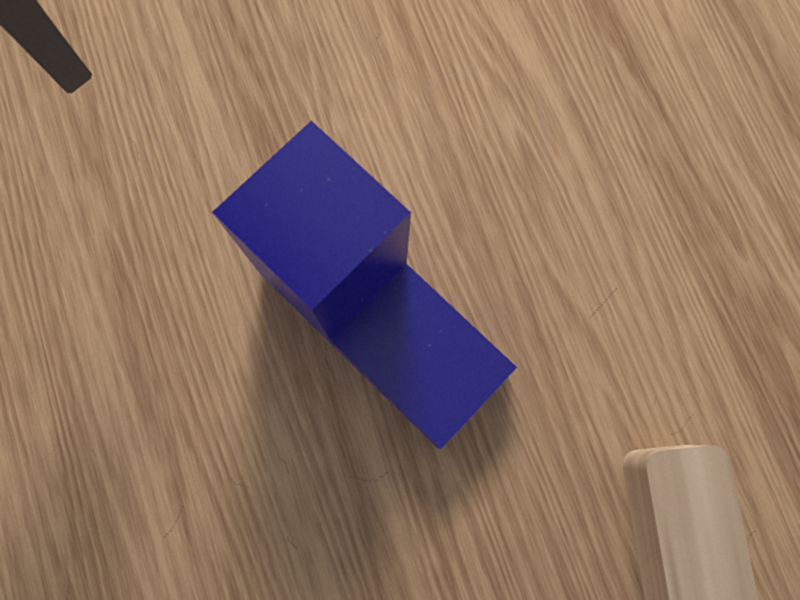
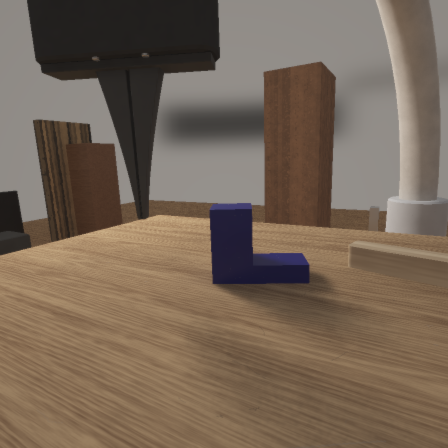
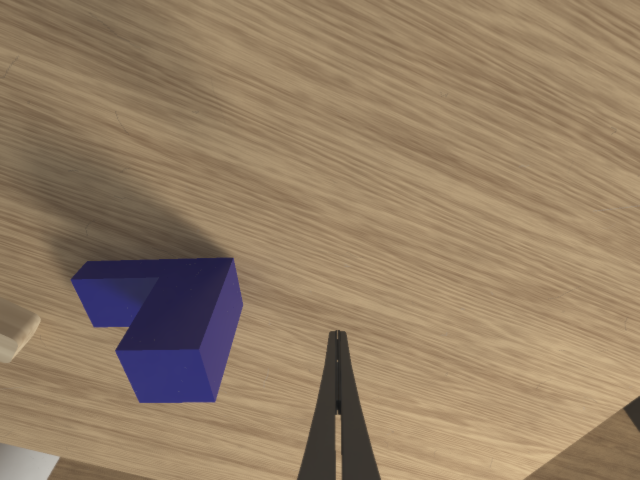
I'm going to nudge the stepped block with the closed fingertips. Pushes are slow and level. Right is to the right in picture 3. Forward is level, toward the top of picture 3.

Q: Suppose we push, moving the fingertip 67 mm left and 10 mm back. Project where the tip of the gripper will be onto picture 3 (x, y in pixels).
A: [167, 350]

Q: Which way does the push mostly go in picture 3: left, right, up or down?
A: left

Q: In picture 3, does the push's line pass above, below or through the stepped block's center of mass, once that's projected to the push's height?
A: Above it

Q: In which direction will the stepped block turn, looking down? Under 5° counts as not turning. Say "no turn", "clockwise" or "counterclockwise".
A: counterclockwise

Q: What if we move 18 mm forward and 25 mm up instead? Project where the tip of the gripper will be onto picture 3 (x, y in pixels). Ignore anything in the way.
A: [339, 356]
